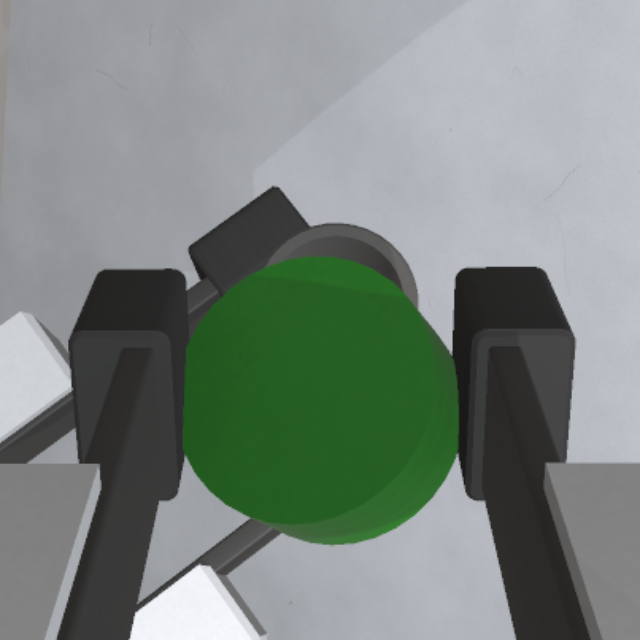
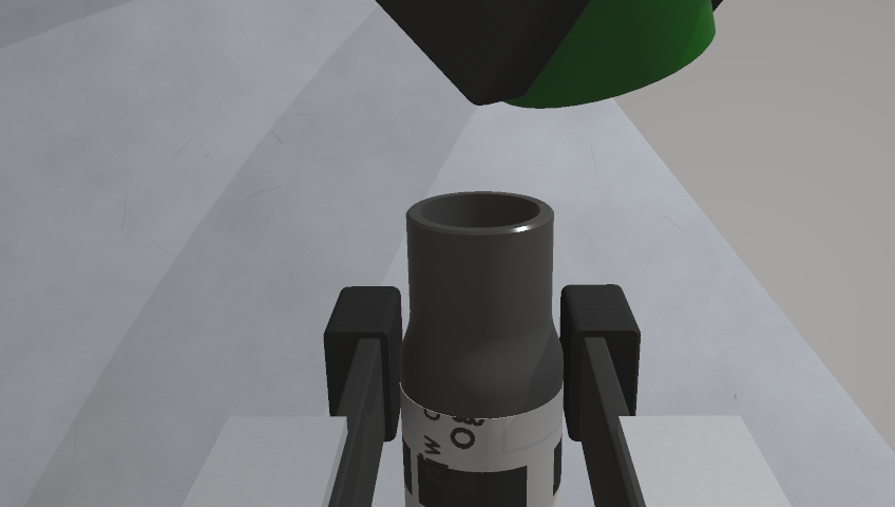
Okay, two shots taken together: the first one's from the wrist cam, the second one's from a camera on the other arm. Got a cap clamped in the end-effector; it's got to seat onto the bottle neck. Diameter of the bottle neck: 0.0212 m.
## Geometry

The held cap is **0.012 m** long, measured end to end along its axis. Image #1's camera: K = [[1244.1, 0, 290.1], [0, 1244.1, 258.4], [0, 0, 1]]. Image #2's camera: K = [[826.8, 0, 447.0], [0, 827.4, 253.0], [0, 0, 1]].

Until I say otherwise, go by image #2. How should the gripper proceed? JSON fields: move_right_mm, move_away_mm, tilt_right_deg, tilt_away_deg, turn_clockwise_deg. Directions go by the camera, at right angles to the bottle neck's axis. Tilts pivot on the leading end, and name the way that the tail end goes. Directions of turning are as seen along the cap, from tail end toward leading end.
{"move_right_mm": -15.3, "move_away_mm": 9.9, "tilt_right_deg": 15, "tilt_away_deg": 13, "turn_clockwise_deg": 0}
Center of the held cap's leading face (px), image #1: (340,416)
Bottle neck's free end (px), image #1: (336,300)
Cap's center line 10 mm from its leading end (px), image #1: (308,391)
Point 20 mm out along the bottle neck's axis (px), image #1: (337,257)
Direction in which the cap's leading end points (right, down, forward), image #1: [0.35, 0.36, 0.87]
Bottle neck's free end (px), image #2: (479,209)
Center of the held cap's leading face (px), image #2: (599,57)
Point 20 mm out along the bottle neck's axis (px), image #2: (478,66)
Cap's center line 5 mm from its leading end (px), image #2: (590,18)
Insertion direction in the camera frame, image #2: [0.02, 0.94, 0.33]
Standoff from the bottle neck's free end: 22.1 mm
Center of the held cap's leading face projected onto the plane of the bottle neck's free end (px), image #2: (592,231)
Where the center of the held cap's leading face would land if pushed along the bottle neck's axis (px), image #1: (337,444)

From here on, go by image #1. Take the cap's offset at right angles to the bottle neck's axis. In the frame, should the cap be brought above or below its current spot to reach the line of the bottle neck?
Above

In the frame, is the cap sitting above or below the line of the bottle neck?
Below
